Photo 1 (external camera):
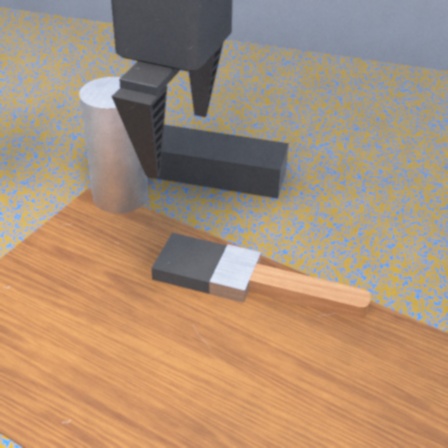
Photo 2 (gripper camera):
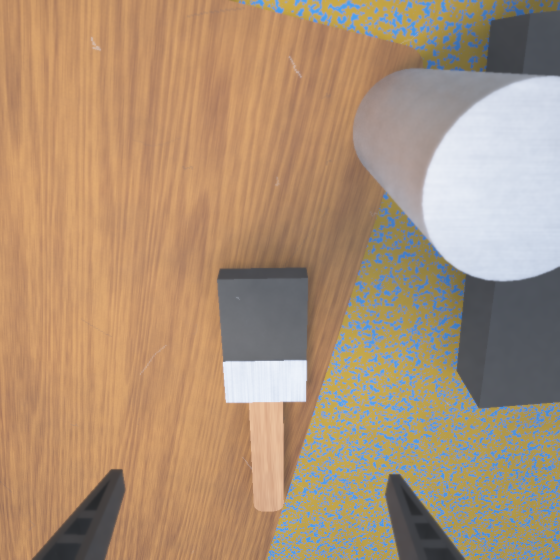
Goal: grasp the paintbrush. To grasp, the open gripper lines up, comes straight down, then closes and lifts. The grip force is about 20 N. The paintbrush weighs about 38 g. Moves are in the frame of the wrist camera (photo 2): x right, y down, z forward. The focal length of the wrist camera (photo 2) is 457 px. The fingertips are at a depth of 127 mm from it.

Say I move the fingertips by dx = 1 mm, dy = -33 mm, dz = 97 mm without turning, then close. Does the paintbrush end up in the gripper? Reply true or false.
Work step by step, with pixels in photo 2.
Open fingertips: [194, 324] and [342, 329]
Their height above the table: 9 mm
Way in: clear.
The fingers overlap it by 3 mm from their tips.
Width at the pads: 41 mm
Once gripped, the pads press on it head-on.
Weight: about 38 g
Center of mass: [265, 385], 38 mm horizontally from the middle of where it's gripped
The pads can hold that.
Answer: true
